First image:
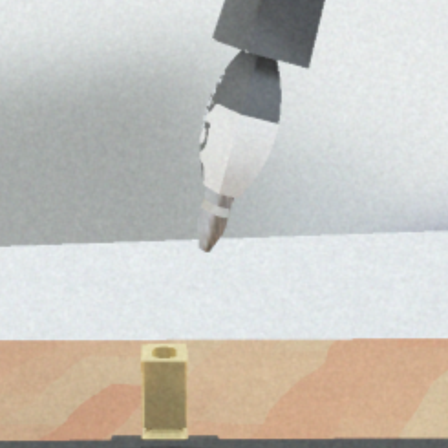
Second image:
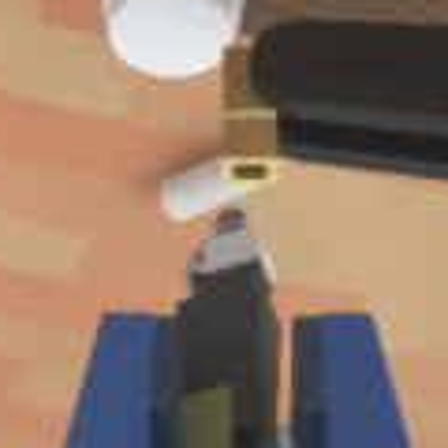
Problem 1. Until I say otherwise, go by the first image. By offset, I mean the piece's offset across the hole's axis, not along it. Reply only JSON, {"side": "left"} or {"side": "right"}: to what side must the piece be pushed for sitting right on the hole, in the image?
{"side": "left"}

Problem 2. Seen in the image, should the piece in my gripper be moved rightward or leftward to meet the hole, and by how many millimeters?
Leftward, 5 mm

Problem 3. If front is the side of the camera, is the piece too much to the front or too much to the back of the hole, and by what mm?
Too much to the back, 3 mm.

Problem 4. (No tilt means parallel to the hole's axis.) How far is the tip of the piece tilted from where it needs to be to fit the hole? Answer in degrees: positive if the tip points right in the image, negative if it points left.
-16°

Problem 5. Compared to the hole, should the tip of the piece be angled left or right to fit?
Right.
